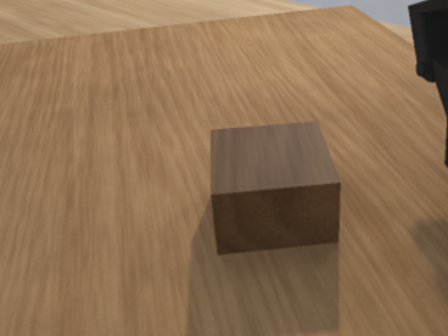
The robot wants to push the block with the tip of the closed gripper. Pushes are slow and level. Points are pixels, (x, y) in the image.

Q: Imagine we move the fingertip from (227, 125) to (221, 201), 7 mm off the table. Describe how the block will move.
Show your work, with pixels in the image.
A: In the image, it goes mostly down.
The center of mass is at (271, 182). Projected to the push's height, it's at (271, 188).
The push's line passes left of the center of mass.
Pushing down, left of the center of mass, turns it counterclockwise.
Answer: It slides, and turns counterclockwise by about 40° (seen from above).
